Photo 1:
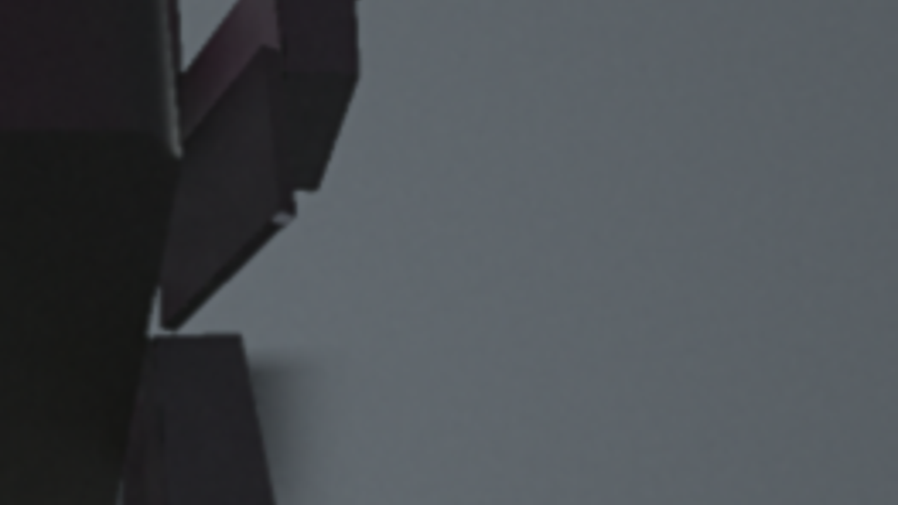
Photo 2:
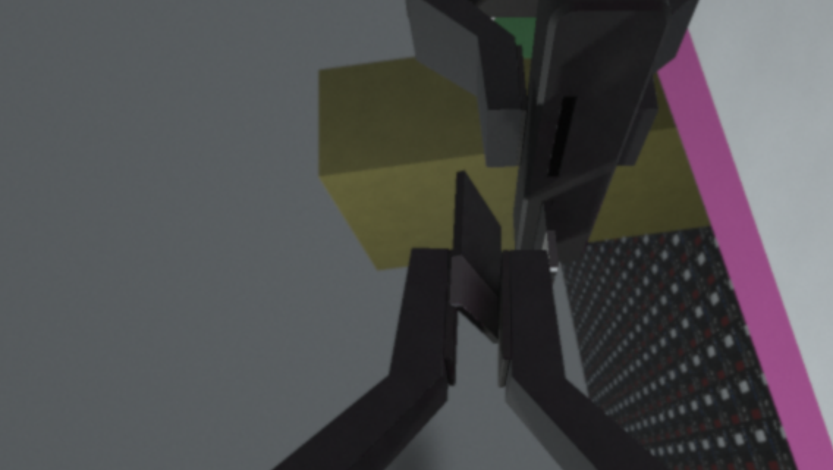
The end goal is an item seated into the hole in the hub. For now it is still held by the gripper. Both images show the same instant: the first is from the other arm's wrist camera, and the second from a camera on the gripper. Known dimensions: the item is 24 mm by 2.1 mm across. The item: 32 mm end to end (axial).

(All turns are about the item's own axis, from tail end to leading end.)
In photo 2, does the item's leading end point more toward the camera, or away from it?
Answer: away

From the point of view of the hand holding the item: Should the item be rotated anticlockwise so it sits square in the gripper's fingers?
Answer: no

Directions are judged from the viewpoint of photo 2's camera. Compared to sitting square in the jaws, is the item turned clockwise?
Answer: no

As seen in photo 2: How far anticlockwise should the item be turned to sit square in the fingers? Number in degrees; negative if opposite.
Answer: -22.2

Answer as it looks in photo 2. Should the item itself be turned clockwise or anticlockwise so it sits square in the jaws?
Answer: clockwise
